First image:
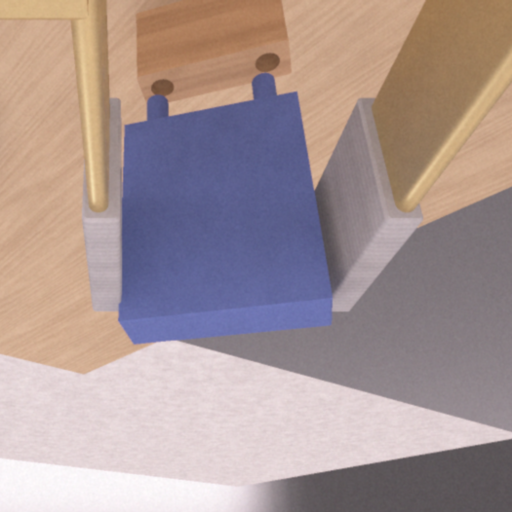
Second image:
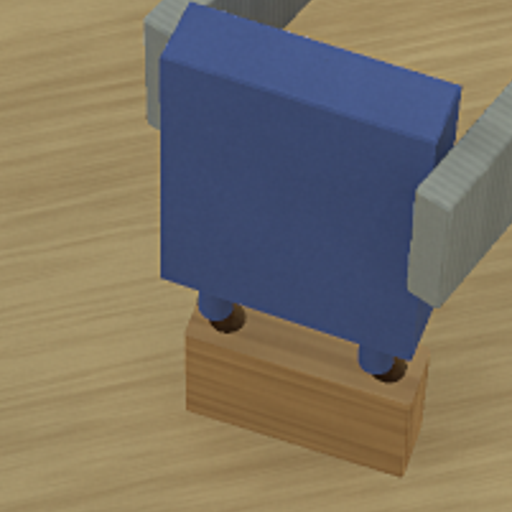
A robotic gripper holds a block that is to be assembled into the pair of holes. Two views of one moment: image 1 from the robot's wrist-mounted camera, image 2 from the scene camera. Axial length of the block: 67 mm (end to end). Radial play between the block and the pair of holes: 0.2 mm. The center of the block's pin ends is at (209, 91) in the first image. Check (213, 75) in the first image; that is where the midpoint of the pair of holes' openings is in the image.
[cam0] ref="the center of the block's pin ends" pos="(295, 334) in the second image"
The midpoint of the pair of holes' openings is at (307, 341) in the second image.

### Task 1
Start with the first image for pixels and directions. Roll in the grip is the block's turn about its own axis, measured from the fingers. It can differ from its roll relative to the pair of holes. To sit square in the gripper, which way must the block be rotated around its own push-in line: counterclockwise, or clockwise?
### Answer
It must be rotated clockwise, by 16 degrees.
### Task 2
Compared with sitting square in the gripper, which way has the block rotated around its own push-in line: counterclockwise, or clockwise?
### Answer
It has rotated counterclockwise, by 16 degrees.
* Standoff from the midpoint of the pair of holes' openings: 3.5 mm
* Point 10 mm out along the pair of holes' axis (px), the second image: (309, 309)
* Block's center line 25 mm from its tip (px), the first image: (214, 165)
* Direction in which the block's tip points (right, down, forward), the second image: [-0.03, 0.64, 0.77]
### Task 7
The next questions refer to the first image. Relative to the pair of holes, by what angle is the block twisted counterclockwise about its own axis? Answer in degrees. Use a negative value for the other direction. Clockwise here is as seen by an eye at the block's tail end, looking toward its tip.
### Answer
-2
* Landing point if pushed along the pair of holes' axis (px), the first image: (208, 81)
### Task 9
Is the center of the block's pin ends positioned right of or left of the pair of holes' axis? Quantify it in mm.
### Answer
1.5 mm left
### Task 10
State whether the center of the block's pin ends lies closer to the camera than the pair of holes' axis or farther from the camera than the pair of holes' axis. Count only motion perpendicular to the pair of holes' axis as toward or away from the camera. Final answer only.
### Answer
Farther
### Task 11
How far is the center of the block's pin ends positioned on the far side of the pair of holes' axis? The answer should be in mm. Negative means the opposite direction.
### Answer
1.6
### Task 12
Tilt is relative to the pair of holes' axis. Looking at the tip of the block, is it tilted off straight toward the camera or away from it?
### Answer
Away
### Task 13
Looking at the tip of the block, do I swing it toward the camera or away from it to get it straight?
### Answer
Toward
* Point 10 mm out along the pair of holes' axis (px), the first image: (216, 104)
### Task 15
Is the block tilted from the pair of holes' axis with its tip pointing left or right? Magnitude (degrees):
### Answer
1 degree right
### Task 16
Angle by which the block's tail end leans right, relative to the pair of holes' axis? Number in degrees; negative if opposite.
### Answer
-1
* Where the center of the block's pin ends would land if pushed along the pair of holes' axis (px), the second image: (294, 345)
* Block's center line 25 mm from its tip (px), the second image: (300, 243)
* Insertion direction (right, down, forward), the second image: [-0.02, 0.60, 0.80]
